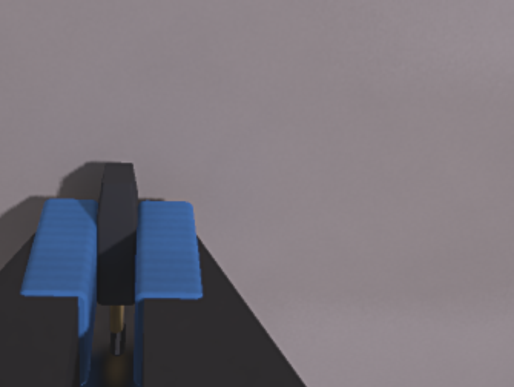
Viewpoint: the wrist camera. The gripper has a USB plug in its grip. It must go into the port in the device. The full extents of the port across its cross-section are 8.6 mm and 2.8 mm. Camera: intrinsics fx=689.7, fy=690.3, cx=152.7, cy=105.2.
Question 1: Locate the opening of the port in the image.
(118, 338)
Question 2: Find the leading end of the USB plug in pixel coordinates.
(116, 318)
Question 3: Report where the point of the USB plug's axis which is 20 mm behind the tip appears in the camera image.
(117, 227)
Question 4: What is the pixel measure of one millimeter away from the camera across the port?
4.0
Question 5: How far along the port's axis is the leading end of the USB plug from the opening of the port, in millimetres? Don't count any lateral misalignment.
3 mm
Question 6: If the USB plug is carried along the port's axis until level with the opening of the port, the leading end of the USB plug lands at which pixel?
(116, 331)
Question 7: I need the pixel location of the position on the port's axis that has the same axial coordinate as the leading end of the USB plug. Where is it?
(118, 325)
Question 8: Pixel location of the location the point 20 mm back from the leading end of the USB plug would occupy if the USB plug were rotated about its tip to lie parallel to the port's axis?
(117, 232)
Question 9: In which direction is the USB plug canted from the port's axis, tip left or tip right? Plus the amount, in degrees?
0°
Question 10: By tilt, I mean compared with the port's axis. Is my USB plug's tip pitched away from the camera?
No.
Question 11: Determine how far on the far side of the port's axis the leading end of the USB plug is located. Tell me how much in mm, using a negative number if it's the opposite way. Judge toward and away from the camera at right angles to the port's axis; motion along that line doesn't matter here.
+2
